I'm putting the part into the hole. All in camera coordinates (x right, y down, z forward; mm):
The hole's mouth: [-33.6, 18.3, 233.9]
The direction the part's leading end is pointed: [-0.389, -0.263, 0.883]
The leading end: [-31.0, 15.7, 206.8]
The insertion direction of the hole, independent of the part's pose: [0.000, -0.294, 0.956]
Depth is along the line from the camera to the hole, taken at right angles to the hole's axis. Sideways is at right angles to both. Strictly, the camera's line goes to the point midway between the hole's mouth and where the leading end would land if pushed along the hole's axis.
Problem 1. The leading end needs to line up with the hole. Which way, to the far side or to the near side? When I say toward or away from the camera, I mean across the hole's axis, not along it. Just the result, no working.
Far side
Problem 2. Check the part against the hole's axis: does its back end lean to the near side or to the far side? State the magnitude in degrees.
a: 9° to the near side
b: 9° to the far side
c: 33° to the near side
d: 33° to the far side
a
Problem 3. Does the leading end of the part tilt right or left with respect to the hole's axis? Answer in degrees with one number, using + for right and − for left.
-21
